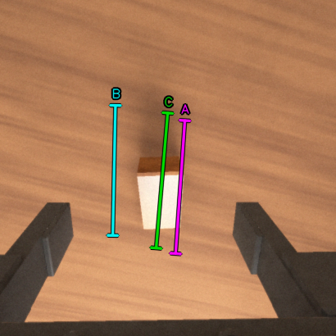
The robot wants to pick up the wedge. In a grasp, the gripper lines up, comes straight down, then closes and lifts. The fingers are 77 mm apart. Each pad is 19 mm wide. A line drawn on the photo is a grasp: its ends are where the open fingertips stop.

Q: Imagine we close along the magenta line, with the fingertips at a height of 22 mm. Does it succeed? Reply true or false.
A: false
